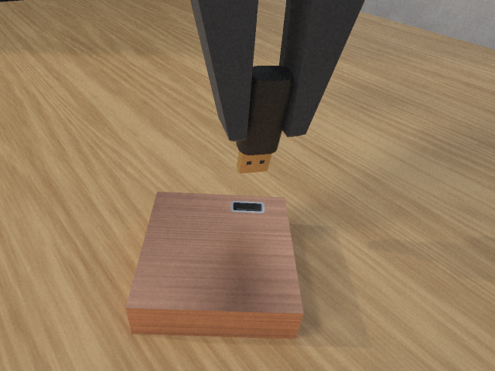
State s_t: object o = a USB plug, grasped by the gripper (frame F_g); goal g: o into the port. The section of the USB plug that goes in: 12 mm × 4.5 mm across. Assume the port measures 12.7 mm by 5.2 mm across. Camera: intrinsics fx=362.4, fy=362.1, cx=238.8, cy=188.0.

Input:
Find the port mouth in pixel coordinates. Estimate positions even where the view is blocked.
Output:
(247, 207)
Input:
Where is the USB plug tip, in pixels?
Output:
(251, 168)
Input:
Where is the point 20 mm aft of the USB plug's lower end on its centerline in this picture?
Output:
(260, 129)
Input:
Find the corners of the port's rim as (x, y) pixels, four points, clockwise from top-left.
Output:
(233, 202), (261, 203), (262, 211), (233, 210)
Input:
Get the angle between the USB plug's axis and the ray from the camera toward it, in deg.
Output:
47
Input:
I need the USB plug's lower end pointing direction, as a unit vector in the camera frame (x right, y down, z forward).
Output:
[-0.12, 0.68, 0.72]
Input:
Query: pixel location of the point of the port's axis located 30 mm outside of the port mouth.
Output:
(254, 149)
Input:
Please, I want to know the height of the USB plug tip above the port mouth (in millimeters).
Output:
20.7
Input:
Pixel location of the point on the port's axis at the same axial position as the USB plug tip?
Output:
(251, 168)
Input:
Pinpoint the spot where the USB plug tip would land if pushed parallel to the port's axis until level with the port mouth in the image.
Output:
(247, 207)
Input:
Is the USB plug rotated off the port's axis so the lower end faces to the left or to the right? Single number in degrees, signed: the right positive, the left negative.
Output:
-4
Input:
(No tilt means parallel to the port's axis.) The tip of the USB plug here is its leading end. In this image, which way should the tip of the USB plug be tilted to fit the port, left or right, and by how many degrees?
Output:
Right, 4 degrees
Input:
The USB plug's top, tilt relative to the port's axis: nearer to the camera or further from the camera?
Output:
nearer
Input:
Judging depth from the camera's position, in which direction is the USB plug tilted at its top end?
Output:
Toward the camera's position
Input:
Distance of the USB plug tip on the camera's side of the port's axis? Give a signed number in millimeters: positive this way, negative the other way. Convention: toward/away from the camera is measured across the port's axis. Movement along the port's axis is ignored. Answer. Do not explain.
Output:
+0.2
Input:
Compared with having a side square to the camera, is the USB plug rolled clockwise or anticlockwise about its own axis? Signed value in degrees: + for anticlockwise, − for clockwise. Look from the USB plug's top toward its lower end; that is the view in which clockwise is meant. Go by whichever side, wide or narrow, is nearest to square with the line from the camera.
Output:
+23
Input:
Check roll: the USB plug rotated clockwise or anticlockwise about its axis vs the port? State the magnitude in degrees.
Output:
14° anticlockwise
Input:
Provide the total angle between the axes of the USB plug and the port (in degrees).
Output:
9
